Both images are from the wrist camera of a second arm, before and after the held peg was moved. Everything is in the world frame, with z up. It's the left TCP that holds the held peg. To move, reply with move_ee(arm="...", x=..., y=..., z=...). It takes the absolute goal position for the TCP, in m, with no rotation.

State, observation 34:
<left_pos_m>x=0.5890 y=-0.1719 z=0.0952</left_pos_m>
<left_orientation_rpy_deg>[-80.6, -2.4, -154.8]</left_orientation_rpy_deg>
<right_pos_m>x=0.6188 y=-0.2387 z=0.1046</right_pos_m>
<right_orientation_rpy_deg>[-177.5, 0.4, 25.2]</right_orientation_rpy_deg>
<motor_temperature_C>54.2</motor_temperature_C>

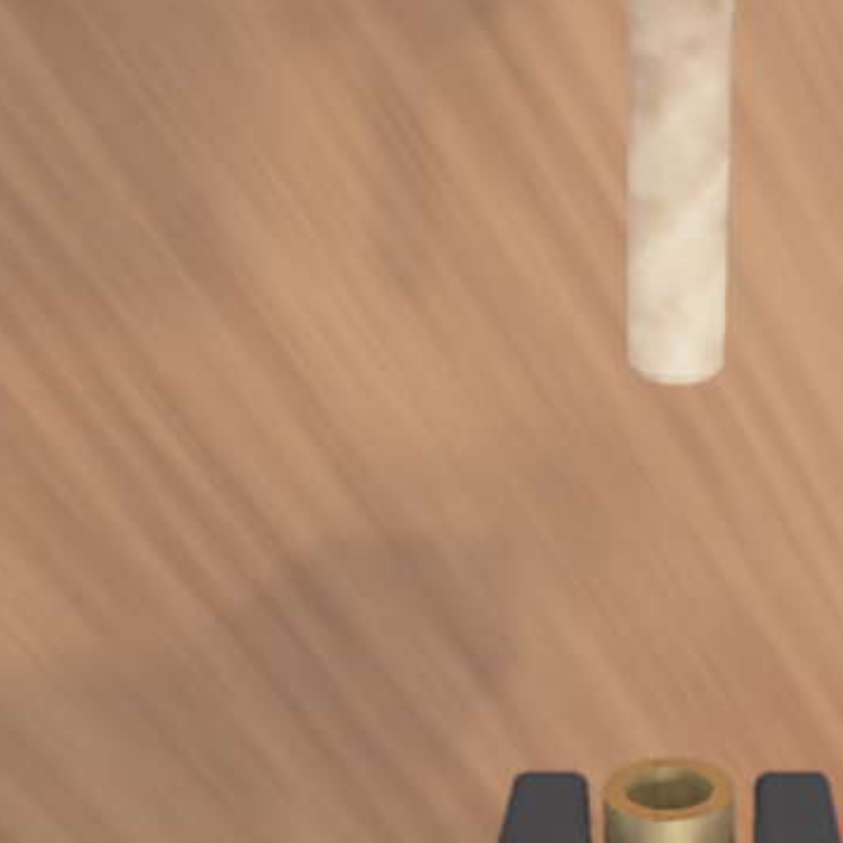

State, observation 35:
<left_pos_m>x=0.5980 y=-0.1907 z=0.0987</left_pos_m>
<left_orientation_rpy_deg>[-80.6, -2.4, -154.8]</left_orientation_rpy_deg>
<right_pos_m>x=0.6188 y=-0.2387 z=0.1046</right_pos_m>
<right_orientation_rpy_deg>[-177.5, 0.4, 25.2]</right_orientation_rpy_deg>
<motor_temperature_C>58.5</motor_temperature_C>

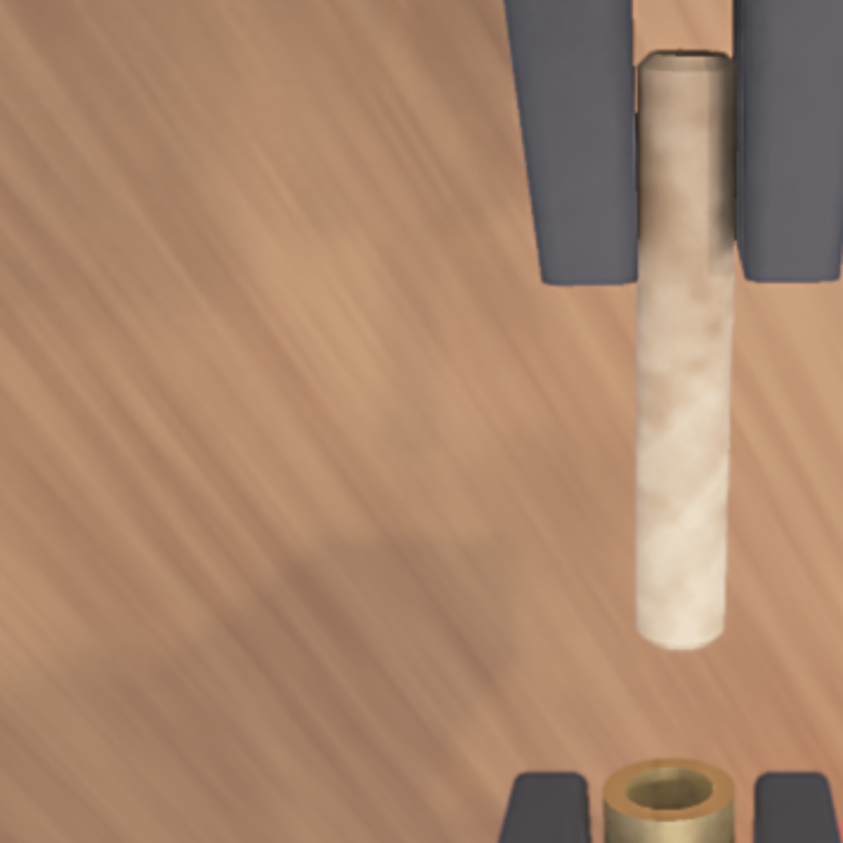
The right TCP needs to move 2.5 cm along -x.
move_ee(arm="right", x=0.5938, y=-0.2387, z=0.1046)
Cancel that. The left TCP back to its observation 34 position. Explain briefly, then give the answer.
Now at x=0.5980 y=-0.1907 z=0.0987
Move by x=-0.0090 y=0.0188 z=-0.0035
x: 0.5980 - 0.0090 = 0.5890
y: -0.1907 + 0.0188 = -0.1719
z: 0.0987 - 0.0035 = 0.0952
Answer: move_ee(arm="left", x=0.5890, y=-0.1719, z=0.0952)
